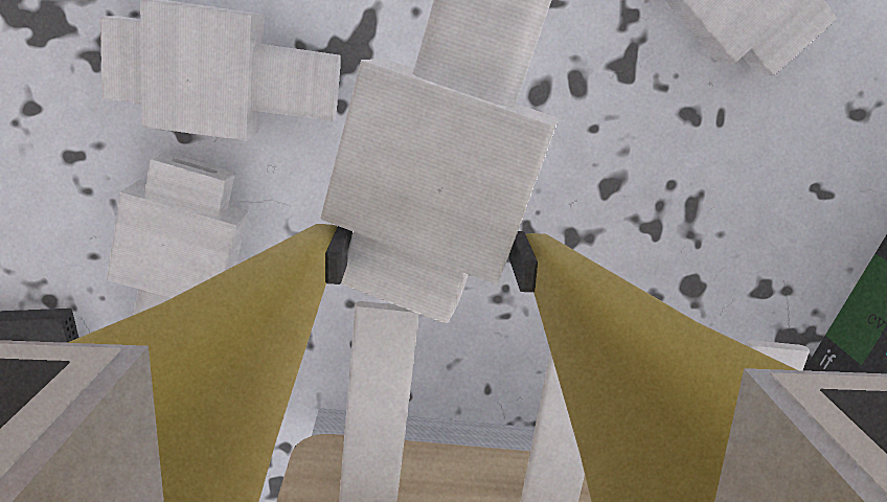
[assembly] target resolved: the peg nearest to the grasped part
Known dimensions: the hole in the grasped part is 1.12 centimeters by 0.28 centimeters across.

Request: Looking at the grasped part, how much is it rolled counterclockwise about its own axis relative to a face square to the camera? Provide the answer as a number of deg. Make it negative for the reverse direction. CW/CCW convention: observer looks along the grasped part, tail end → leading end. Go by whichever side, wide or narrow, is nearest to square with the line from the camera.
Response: -9
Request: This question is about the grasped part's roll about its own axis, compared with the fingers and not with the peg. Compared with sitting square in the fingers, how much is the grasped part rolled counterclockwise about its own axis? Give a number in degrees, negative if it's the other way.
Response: -13
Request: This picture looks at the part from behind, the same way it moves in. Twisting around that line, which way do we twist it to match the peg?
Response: Counterclockwise.
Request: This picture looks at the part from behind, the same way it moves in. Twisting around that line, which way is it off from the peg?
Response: Clockwise.
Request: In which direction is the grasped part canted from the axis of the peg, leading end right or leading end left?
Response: Left
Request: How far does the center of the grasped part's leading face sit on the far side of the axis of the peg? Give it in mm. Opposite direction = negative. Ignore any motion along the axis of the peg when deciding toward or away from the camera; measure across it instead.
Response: -3.7
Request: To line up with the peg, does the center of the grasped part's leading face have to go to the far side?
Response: Yes
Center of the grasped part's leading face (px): [400, 293]
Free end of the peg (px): [387, 306]
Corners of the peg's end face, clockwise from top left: [356, 300], [419, 306], [419, 312], [355, 306]
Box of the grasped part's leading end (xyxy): [337, 265, 458, 325]
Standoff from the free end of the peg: 4.1 mm
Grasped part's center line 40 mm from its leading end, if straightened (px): [428, 26]
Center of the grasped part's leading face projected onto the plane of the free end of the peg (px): [397, 317]
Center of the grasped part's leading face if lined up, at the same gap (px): [389, 283]
